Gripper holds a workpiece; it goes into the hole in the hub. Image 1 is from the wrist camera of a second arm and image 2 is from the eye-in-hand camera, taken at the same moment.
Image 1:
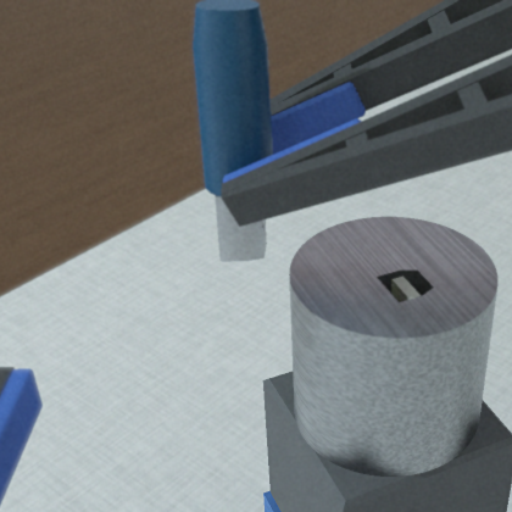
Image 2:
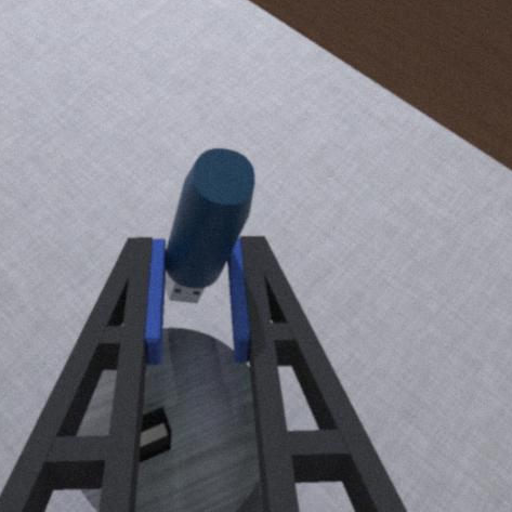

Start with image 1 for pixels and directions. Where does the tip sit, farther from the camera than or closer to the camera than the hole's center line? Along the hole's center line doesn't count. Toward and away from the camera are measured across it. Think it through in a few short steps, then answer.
Tip at (244, 252), hole at (406, 283)
Gap along the axis ≈ 3.5 mm
Pushed straight in, it lands at (245, 268)
Its miss has a component of 15.7 px farther from the camera
Scale that way ≈ 3.36 px/mm
Offset = 15.7 / 3.36 = 4.7 mm
Final answer: farther

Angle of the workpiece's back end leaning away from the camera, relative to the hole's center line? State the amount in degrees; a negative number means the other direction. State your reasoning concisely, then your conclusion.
If it were straight, the workpiece would be seen about 56° from end-on
It's seen about 65° from end-on
Its back end leans 65 - 56 = 9° farther from the camera, so its tip points closer to the camera
Final answer: 9

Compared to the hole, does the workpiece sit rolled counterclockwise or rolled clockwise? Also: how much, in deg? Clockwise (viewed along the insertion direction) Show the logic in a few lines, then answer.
Across its tip, its midline runs from (222, 252) to (265, 252)
Matched to the hole, that would run from (223, 256) to (264, 248)
So it's rolled about 25° clockwise
Final answer: 25 degrees clockwise

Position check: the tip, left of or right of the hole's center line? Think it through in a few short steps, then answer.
Tip at (244, 252), hole at (406, 283)
Gap along the axis ≈ 3.5 mm
Pushed straight in, it lands at (245, 268)
Its miss has a component of 161.1 px left
Scale that way ≈ 5.78 px/mm
Offset = 161.1 / 5.78 = 27.9 mm
Final answer: left
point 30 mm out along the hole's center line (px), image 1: (416, 125)
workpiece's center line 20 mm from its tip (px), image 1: (236, 139)
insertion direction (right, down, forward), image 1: [-0.04, 0.79, 0.61]
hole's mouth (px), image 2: (148, 435)
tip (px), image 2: (184, 285)
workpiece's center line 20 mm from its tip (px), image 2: (200, 241)
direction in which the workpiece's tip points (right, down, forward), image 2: [-0.19, 0.50, 0.85]
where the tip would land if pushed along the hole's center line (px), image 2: (184, 291)

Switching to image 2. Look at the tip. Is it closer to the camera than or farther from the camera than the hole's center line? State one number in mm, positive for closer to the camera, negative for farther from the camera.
-26.2

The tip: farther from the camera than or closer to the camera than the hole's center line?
farther

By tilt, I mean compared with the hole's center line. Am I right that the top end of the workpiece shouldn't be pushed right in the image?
Yes

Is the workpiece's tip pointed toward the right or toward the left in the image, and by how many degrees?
Toward the left, 9°
